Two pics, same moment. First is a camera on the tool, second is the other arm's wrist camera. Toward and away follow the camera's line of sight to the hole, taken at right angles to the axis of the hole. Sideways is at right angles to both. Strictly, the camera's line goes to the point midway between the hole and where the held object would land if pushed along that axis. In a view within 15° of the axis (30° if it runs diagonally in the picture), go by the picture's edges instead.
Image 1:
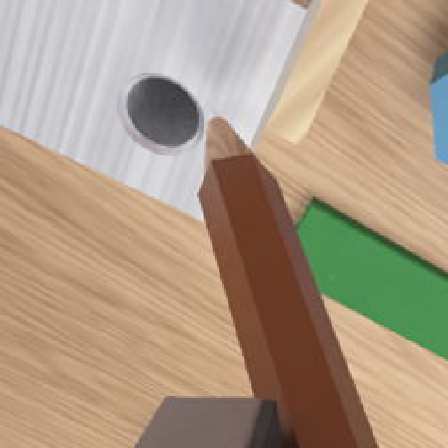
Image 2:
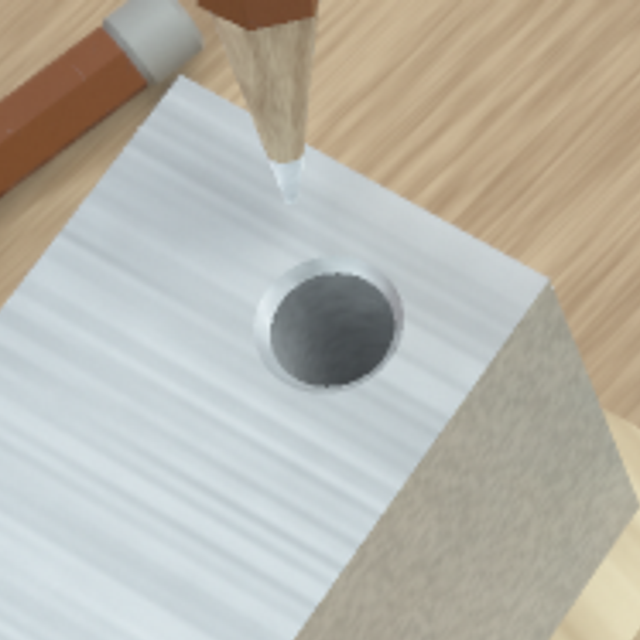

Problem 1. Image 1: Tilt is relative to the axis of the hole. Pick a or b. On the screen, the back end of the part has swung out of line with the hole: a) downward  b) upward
a

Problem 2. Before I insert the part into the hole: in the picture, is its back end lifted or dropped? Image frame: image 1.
Dropped

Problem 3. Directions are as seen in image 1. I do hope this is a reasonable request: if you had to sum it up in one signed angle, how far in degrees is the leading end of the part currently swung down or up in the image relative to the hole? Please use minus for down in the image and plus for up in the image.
+6°

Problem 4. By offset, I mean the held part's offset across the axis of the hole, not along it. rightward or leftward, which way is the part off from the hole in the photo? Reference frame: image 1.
rightward

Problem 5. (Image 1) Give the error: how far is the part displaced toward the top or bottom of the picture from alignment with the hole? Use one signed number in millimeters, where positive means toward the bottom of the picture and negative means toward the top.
-3 mm

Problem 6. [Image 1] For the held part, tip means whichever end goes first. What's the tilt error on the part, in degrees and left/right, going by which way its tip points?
22° left

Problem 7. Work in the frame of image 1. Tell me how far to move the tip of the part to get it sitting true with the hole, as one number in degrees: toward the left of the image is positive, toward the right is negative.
-22°
